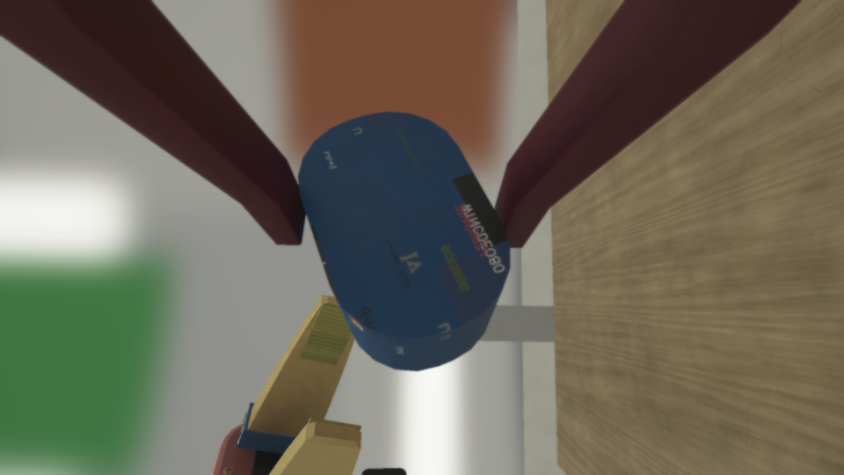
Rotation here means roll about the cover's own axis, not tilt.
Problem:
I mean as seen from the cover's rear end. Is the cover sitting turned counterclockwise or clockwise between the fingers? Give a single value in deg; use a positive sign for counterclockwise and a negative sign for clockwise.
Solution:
23

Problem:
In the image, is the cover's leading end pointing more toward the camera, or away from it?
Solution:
away

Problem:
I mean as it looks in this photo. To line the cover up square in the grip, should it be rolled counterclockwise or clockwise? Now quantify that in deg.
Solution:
clockwise, 23°
